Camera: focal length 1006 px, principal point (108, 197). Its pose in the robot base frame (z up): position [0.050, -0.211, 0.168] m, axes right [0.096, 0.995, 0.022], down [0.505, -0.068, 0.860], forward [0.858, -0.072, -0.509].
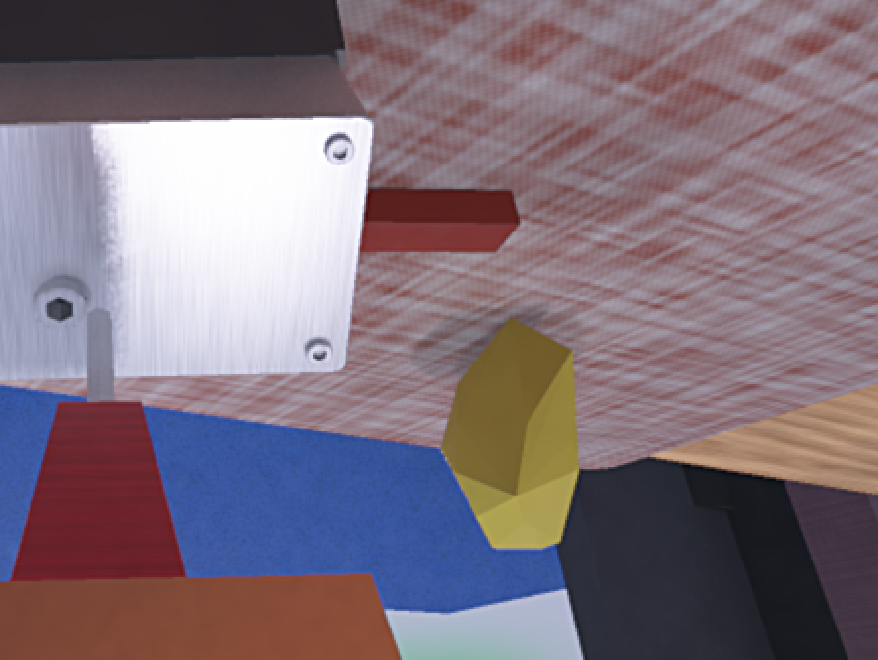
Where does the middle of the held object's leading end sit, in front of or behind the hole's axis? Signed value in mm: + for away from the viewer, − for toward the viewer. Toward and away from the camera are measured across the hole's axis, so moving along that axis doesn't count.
-3.5
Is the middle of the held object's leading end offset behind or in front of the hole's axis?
in front
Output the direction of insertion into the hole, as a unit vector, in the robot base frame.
[0.50, -0.04, -0.86]
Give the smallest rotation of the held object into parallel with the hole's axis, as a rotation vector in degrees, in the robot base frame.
[0, -3, 0]
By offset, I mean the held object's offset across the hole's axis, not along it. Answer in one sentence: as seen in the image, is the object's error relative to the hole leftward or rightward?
Its error is rightward.
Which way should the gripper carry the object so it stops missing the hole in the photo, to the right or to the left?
It should carry it to the left.
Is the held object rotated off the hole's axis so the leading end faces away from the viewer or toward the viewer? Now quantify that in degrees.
3° toward
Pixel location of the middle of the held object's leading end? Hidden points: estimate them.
(99, 317)
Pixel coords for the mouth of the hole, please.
(59, 310)
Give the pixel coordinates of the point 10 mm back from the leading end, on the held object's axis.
(100, 358)
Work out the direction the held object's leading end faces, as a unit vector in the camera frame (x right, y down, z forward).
[-0.02, -0.53, 0.85]
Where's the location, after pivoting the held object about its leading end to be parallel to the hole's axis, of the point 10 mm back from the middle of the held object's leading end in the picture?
(99, 355)
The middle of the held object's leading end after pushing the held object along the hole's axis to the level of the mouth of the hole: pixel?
(98, 293)
